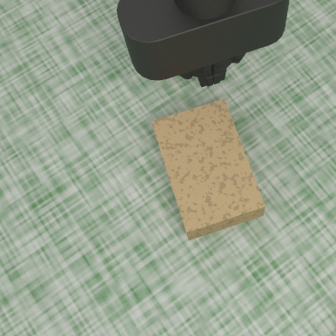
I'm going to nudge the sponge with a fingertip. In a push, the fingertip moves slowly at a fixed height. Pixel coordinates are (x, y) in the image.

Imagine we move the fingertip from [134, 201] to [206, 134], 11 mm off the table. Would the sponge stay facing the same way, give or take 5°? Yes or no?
No
